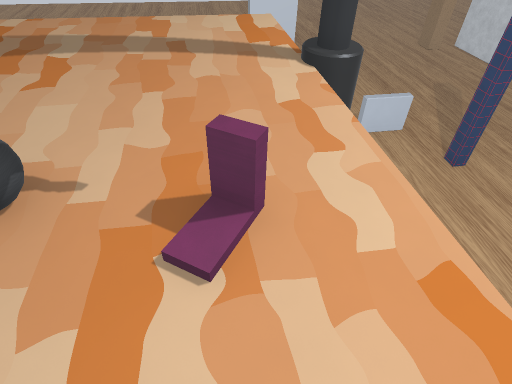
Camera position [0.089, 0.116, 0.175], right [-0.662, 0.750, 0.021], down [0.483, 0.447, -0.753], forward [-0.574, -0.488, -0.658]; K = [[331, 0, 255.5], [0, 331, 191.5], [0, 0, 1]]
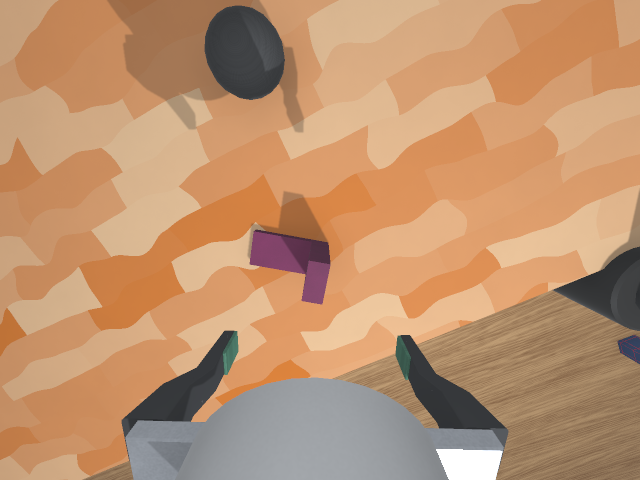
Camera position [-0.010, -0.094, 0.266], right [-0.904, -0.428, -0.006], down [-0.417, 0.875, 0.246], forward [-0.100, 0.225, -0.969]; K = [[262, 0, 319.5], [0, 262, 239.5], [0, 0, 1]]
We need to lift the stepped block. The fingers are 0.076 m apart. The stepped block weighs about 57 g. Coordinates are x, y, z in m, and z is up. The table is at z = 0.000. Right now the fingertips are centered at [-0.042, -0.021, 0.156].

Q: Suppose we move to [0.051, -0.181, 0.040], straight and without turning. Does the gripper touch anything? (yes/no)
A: yes
